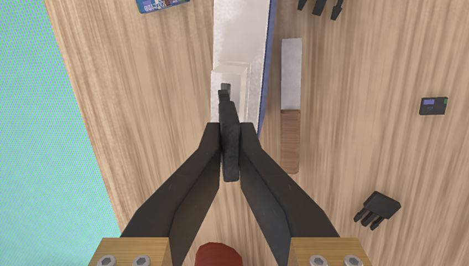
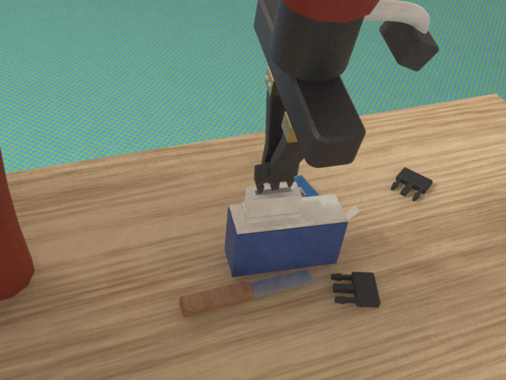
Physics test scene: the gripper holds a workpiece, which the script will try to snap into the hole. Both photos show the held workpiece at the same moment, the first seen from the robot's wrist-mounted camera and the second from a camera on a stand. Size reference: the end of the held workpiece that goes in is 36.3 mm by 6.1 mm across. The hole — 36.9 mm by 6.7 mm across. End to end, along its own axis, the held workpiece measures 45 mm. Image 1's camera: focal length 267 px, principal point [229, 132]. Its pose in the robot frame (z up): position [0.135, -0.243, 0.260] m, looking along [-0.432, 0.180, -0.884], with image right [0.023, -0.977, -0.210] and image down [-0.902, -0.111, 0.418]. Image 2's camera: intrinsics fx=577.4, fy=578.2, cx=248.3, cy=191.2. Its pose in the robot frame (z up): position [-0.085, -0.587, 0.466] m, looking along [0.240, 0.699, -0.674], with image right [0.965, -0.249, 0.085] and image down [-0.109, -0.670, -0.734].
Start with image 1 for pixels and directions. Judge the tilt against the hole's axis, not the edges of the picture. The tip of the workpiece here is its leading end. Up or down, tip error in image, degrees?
Up 9°

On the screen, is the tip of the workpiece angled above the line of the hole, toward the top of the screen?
Yes

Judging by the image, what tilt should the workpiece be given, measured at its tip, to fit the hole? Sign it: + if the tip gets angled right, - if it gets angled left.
19°

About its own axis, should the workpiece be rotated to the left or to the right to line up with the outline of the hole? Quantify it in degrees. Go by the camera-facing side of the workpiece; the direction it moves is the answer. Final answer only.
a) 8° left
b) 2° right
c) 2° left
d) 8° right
b

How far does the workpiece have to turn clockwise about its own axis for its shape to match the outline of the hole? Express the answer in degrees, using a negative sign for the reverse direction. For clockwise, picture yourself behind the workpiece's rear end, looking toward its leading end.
2

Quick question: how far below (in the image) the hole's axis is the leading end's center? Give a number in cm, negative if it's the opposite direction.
0.00

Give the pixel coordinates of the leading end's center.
[223, 112]

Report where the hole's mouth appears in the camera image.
[224, 110]

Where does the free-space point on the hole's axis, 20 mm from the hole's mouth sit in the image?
[217, 121]

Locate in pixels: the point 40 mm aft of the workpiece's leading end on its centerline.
[230, 149]

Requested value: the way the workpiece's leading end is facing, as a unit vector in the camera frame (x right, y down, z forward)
[-0.12, -0.56, 0.82]

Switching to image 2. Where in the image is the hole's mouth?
[274, 191]

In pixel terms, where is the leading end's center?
[274, 187]

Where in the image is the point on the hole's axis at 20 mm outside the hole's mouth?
[276, 175]

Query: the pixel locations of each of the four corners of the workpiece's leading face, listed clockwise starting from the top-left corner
[257, 188], [290, 181], [291, 186], [258, 194]

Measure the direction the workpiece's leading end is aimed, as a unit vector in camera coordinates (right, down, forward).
[-0.01, 0.45, 0.89]

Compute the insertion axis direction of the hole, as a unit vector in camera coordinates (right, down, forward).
[-0.08, 0.73, 0.67]

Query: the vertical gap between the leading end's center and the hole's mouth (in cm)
0.44 cm

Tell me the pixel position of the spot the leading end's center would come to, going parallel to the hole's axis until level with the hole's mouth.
[273, 190]

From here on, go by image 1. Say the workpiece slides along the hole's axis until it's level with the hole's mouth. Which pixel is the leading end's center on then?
[224, 110]
